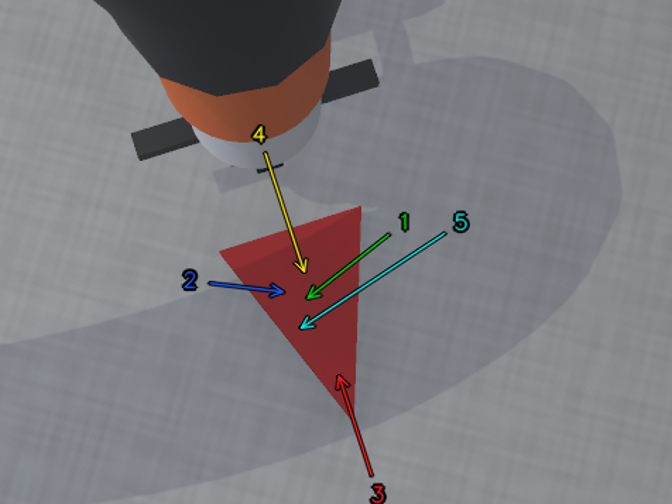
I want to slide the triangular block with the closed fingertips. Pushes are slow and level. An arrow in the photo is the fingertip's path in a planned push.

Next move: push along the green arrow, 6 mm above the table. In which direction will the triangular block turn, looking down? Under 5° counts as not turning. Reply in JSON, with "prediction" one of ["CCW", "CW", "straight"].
{"prediction": "CCW"}
